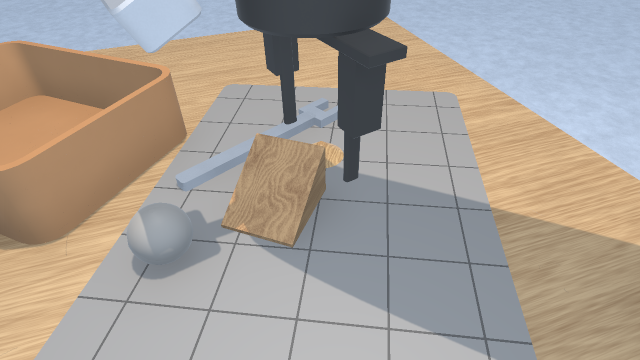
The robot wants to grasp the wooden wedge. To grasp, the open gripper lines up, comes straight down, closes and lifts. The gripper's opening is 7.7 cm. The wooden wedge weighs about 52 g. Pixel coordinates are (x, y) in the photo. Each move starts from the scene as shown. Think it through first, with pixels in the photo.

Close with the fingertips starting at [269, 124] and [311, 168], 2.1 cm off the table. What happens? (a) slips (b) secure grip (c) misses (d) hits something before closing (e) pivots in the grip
Way in: a finger hits the wooden wedge at [317, 146].
Answer: d

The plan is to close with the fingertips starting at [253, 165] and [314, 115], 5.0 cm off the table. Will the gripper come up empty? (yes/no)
Way in: clear.
Between the pads: nothing. They close 0.9 cm short of it.
Answer: yes
